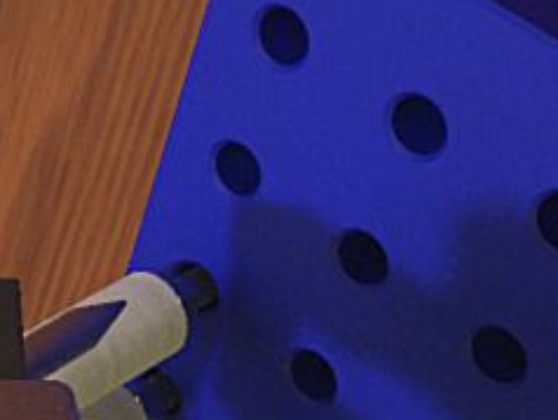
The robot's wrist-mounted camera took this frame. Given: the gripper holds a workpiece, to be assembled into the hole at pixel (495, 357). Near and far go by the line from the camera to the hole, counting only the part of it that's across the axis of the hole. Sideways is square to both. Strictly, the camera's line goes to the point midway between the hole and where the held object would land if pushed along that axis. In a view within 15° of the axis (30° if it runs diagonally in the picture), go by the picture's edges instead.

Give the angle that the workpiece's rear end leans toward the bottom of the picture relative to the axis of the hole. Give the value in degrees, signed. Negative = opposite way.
2
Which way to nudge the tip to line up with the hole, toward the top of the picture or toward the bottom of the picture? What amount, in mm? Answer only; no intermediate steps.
25.1 mm down
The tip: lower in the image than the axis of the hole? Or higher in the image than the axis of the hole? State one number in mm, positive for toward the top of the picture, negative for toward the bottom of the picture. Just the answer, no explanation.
25.1
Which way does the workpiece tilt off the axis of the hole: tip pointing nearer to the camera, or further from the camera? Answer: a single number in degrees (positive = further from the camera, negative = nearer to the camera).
2
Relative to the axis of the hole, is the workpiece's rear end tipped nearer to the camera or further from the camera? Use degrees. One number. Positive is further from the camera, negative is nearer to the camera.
-2
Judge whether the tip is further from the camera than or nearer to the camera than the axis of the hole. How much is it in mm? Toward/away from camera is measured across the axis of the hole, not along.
11.9 mm further
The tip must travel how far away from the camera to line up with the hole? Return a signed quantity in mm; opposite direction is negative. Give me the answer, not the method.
-11.9
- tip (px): [124, 302]
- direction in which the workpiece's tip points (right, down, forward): [0.69, -0.40, 0.61]
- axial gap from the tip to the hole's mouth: 28.1 mm
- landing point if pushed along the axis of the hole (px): [292, 207]
